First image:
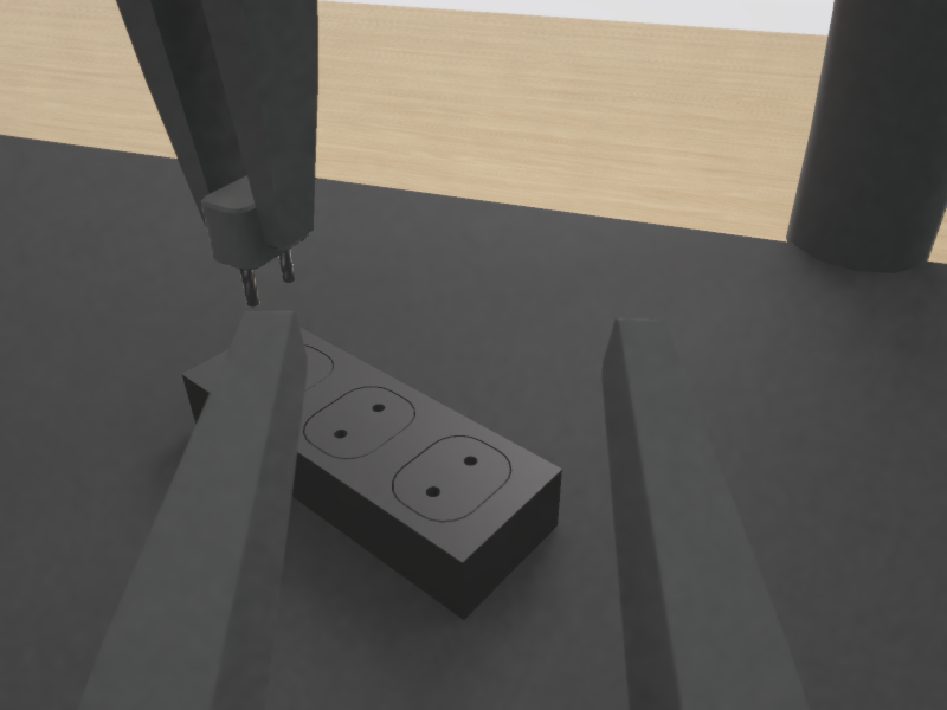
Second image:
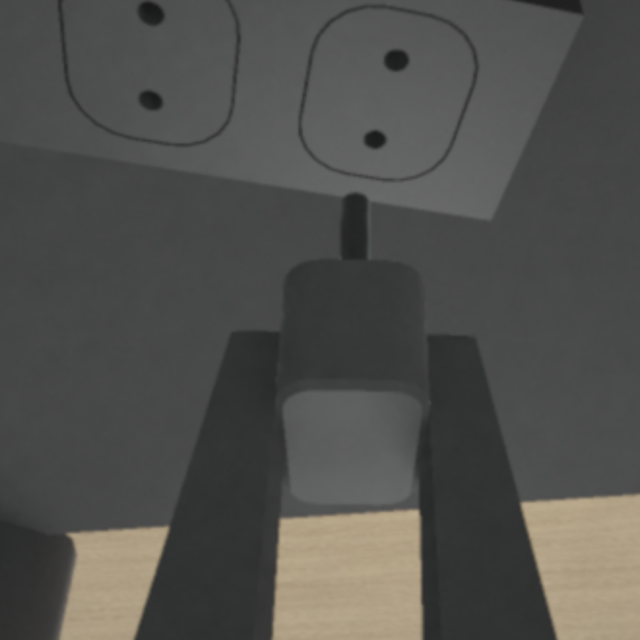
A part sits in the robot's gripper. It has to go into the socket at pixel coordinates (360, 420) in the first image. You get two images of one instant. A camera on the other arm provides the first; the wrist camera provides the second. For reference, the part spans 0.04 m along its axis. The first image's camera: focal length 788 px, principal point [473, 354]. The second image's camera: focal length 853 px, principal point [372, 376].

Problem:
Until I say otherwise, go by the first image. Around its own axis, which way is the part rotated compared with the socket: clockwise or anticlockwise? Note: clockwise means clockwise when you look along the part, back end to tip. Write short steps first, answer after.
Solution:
Across its tip, its midline runs from [249, 307] to [292, 278]
Matched to the socket, that would run from [245, 305] to [296, 279]
So it's rolled about 10° anticlockwise
So: Anticlockwise

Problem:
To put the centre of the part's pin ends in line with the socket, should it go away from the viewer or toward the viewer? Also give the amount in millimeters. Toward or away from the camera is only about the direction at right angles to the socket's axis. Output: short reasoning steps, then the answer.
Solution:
The first image: tip at [271, 292], socket at [360, 420]
The second image: tip at [354, 242], socket at [150, 59]
Let g be the gap along the axis, d the offset away from the first image's camera, and s the offset to the right in the first image
s ≈ -24.2 mm
In the first image it looks 50.1 mm out along the axis: 0.77 g + 0.64 d + 0.03 s = 50.1
In the second image it looks 38.2 mm across the axis (right is positive): 0.91 d - 0.41 s = 38.2
Solving: g = 40.2 mm, d = 31.1 mm
So: Toward, 31.1 mm
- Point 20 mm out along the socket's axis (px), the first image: [354, 377]
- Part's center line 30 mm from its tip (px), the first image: [257, 216]
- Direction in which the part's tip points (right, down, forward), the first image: [0.01, 0.82, 0.58]
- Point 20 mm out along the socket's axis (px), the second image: [133, 129]
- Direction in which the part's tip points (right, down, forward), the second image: [0.00, -0.82, 0.57]
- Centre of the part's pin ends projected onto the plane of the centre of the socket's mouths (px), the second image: [357, 90]
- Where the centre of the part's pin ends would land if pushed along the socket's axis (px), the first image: [288, 381]

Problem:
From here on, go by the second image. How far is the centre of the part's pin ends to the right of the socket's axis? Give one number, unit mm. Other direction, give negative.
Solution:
+39.2
